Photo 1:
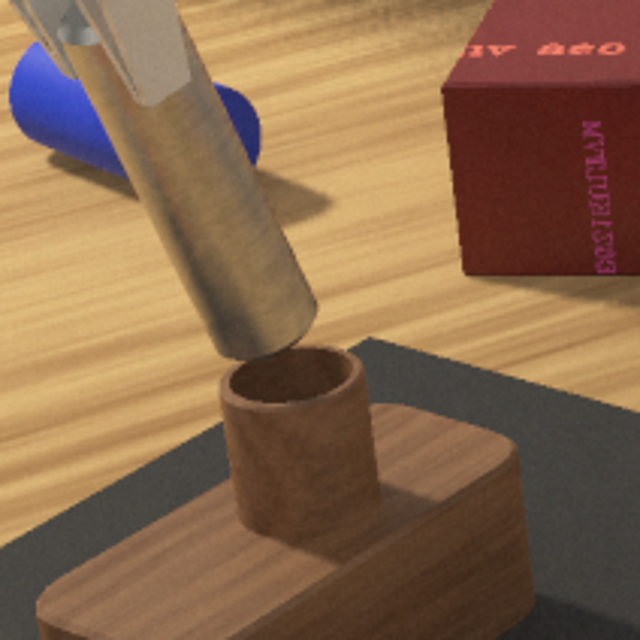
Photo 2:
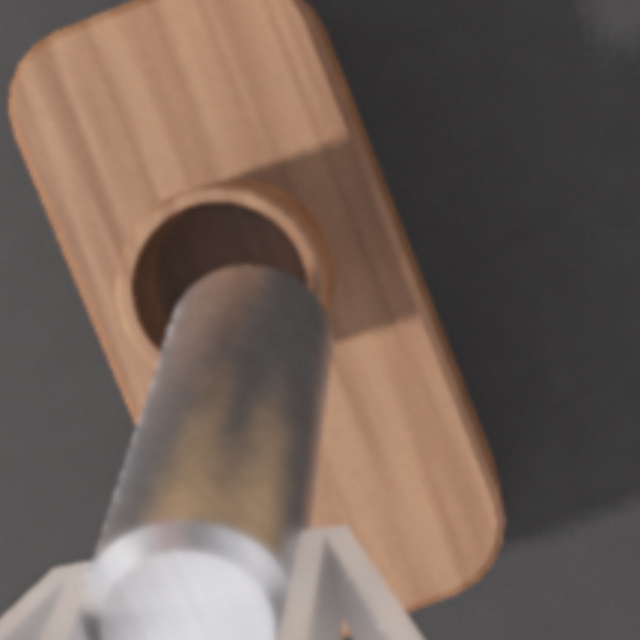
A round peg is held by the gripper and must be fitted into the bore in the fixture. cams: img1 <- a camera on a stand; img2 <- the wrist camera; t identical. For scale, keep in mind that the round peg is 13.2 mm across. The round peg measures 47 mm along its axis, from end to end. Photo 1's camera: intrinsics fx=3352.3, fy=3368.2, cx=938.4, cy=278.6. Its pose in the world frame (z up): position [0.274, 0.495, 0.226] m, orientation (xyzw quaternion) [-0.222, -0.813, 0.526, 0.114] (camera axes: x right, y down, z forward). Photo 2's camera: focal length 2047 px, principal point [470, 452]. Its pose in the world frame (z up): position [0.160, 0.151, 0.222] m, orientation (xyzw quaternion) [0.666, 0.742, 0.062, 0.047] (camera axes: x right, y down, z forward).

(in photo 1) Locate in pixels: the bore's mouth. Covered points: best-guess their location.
[291, 375]
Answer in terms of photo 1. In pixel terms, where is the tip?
[270, 334]
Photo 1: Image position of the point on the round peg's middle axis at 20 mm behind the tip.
[204, 198]
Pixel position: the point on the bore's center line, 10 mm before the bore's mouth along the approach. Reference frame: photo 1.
[280, 300]
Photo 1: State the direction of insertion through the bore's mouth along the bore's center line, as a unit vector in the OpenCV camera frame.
[0.05, 0.91, 0.42]
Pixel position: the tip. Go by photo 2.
[253, 336]
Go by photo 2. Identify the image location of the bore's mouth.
[219, 289]
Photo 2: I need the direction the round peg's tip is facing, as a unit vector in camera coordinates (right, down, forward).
[-0.01, -0.42, 0.91]
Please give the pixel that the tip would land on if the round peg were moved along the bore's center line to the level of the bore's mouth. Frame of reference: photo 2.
[261, 327]
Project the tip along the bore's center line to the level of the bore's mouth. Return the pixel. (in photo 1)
[279, 392]
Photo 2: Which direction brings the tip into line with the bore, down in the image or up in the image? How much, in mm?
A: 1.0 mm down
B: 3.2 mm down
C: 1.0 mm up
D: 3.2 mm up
D
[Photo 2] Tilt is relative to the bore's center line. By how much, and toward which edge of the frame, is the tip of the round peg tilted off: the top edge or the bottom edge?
16° toward the top edge
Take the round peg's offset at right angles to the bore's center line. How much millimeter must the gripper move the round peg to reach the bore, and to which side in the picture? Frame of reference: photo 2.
3.5 mm to the left
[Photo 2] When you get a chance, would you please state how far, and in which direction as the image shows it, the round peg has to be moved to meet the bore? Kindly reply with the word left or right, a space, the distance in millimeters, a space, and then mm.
left 3.5 mm
